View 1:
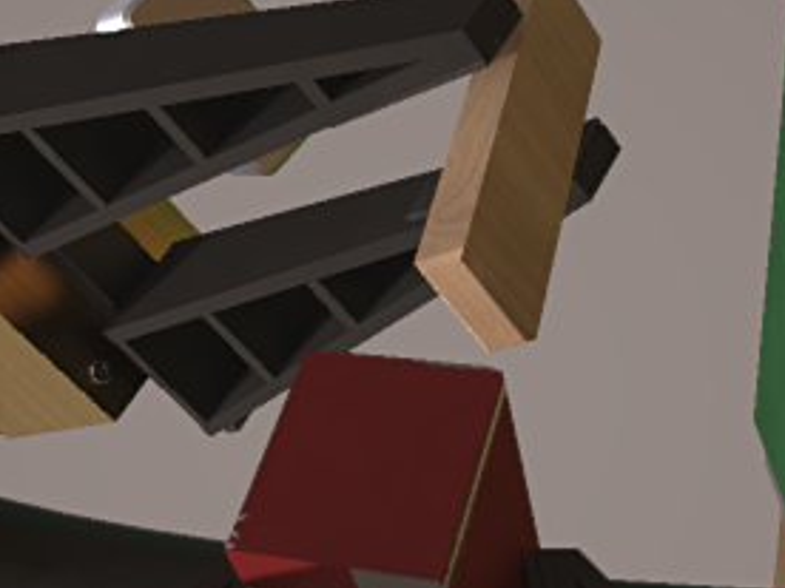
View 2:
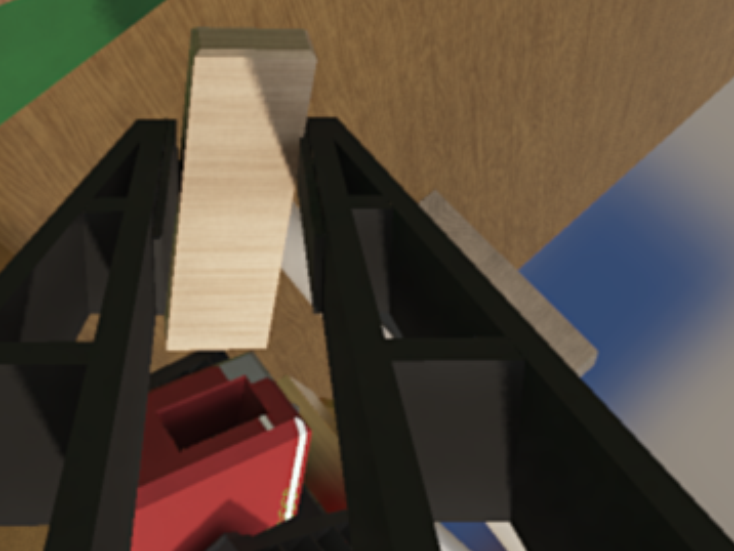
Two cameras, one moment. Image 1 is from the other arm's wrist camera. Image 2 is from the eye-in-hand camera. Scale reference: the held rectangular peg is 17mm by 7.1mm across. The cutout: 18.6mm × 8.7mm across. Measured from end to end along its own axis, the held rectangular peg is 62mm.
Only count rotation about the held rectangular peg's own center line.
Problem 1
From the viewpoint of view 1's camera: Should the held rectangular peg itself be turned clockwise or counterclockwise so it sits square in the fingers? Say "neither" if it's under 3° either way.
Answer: counterclockwise

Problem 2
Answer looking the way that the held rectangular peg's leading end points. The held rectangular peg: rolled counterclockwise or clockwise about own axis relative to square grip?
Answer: counterclockwise
